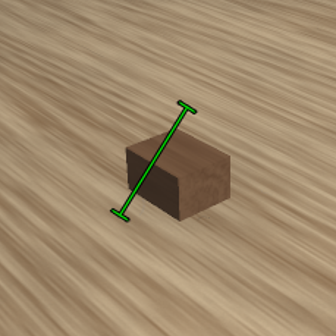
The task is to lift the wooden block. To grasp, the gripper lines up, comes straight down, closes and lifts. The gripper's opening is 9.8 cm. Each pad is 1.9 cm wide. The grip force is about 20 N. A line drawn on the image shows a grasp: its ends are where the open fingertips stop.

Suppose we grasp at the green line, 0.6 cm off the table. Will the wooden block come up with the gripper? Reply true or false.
false
